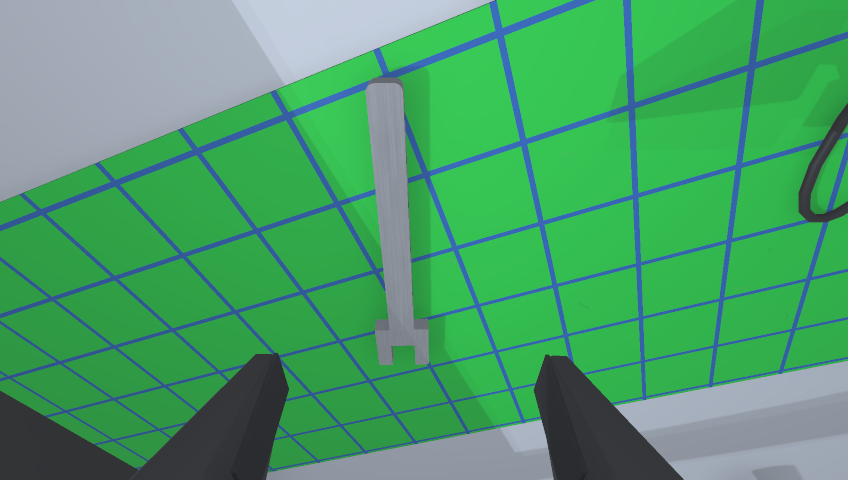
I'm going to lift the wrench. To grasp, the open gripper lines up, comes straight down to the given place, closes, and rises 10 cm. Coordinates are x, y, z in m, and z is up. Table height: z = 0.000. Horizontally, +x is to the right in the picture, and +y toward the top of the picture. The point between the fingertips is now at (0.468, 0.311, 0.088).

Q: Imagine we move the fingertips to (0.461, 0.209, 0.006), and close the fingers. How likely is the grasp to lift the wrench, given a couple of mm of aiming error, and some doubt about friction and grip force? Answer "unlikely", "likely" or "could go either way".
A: could go either way

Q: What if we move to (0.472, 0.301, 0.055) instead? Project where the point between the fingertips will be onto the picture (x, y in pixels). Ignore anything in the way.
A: (423, 306)

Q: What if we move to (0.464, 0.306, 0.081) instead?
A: (397, 359)
